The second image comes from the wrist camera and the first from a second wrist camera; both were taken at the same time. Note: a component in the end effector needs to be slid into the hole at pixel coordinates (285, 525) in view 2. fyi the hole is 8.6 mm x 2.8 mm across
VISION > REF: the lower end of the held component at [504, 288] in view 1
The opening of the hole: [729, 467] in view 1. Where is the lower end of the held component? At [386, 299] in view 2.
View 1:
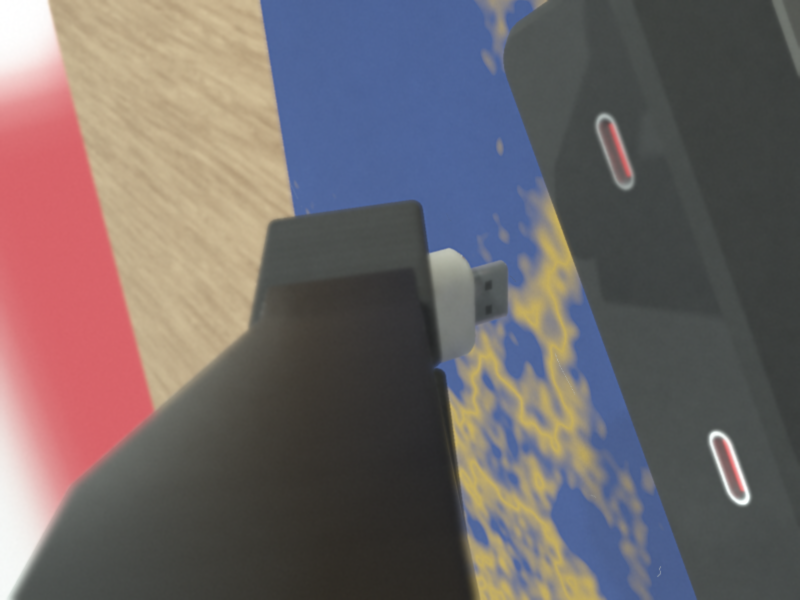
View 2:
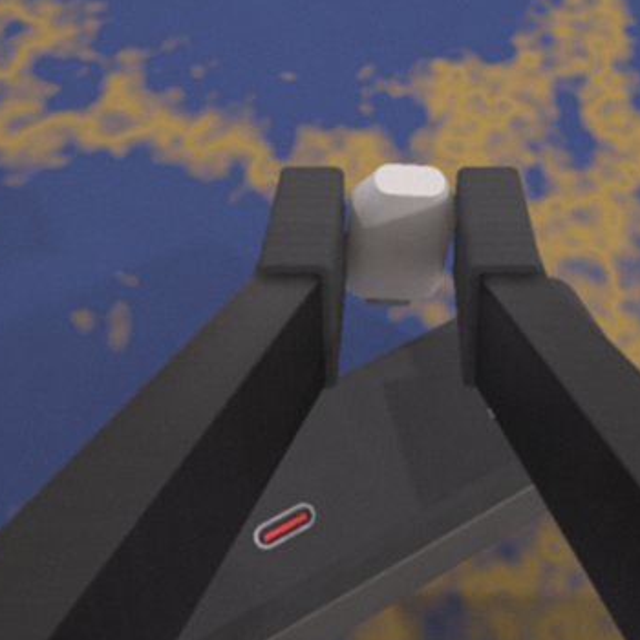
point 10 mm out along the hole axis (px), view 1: [668, 502]
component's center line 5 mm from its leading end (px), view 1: [472, 297]
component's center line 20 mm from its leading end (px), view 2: [399, 234]
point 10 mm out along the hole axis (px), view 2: [279, 510]
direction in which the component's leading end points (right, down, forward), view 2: [-0.13, 0.55, 0.82]
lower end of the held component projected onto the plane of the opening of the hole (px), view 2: [385, 319]
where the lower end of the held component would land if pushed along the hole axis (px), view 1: [549, 269]
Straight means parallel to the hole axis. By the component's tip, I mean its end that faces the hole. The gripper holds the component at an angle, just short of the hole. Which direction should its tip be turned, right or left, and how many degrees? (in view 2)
Right, 5 degrees
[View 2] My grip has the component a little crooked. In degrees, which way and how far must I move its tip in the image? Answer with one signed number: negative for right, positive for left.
-5°
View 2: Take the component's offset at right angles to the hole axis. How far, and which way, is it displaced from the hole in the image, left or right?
18 mm right
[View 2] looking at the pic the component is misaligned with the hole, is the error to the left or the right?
to the right
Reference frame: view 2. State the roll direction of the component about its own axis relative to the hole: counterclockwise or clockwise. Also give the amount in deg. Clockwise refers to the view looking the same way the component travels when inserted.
29° clockwise
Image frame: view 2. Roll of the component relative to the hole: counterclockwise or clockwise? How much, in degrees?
29° clockwise
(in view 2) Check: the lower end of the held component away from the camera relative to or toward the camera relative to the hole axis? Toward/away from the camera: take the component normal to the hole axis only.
away
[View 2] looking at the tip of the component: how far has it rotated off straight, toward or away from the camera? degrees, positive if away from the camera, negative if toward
-2°
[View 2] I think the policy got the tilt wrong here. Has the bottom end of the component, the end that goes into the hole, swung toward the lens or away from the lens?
toward
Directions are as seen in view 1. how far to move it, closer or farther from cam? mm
closer, 16 mm
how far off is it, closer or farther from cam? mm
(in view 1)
farther, 16 mm
